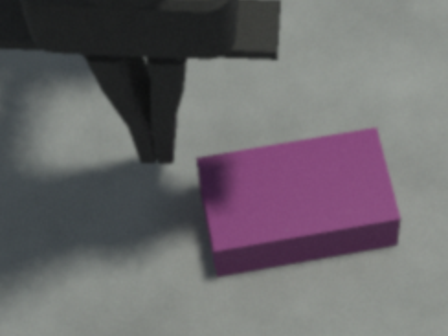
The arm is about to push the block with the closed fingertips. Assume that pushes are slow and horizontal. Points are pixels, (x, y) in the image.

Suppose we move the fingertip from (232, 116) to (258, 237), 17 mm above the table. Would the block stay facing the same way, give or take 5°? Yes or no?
No
